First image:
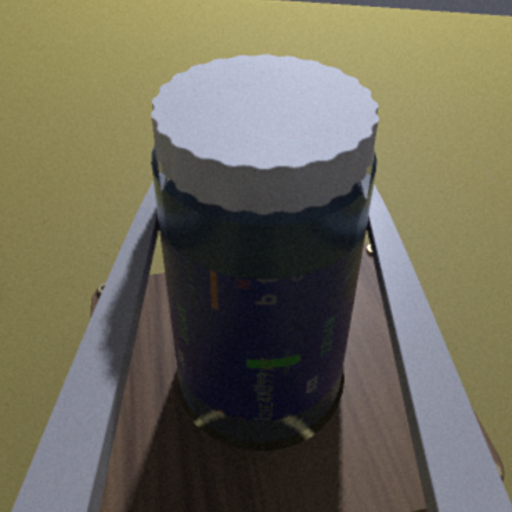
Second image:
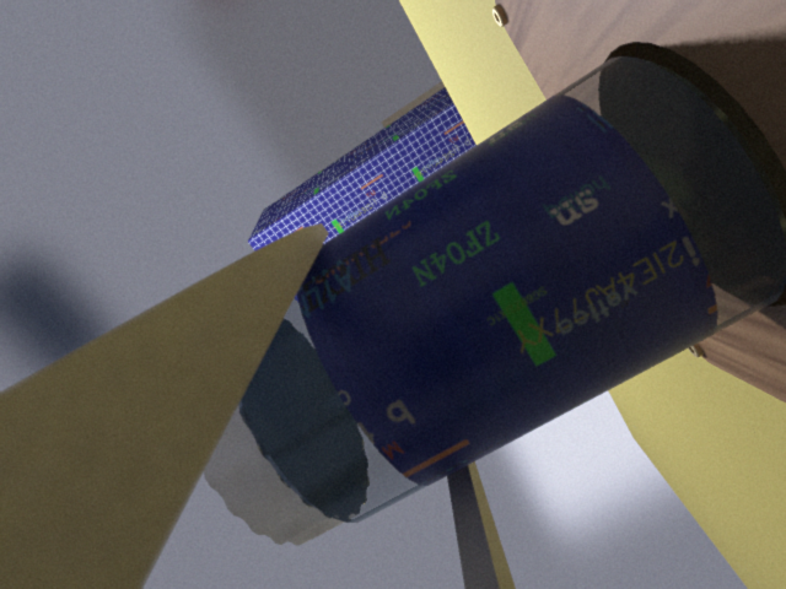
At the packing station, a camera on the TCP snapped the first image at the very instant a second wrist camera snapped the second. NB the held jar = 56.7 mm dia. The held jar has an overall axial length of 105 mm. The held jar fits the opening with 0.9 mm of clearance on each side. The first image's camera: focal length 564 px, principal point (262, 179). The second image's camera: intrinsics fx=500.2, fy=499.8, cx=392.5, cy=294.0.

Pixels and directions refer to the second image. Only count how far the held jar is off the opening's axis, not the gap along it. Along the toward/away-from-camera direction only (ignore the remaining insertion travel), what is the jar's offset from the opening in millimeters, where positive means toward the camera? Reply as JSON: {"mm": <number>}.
{"mm": -0.9}
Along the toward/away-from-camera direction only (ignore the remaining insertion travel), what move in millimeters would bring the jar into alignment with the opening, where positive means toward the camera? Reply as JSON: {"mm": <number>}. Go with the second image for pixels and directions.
{"mm": 0.9}
